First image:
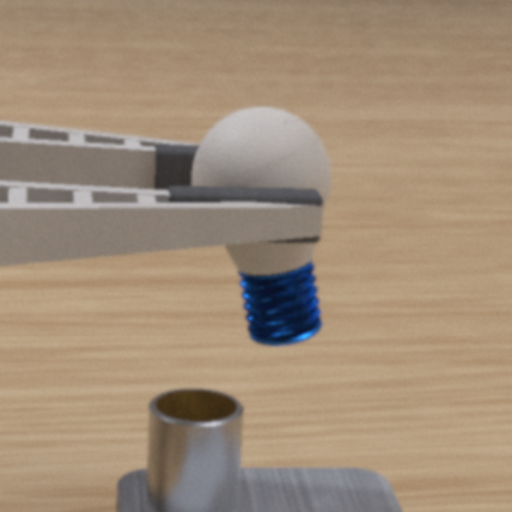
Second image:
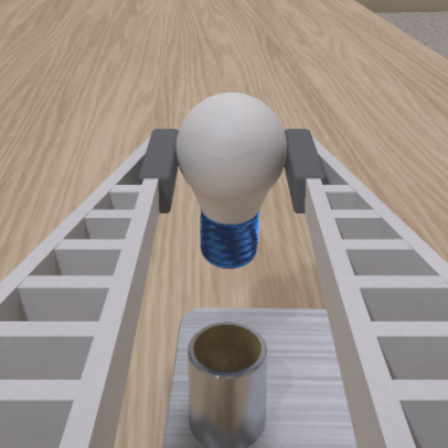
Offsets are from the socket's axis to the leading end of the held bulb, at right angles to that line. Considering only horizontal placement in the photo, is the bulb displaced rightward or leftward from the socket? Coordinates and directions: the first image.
It's displaced rightward.
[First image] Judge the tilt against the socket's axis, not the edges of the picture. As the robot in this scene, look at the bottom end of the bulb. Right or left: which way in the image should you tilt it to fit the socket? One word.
left
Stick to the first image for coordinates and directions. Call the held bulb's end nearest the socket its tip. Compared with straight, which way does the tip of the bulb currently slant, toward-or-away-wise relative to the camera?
Away from the camera
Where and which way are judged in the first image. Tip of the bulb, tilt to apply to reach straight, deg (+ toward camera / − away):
3°
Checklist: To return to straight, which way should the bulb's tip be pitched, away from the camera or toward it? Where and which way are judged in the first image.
The tip should be pitched 3° toward the camera.
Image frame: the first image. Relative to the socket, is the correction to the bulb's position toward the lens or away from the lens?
Toward the lens
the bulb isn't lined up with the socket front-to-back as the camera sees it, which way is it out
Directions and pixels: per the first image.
back, away from the camera
